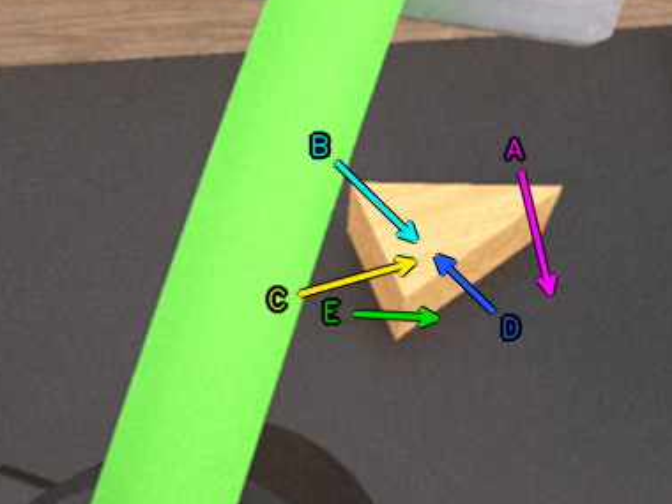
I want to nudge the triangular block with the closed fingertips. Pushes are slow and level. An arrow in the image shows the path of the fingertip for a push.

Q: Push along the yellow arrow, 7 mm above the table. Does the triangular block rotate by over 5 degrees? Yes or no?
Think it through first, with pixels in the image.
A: The push goes from (301, 293) to (412, 262).
In the image, it goes mostly right.
The center of mass is at (435, 243). Projected to the push's height, it's at (431, 257).
The push's line passes through the center of mass.
Pushing right, through the center of mass, slides it with almost no turn.
Answer: No
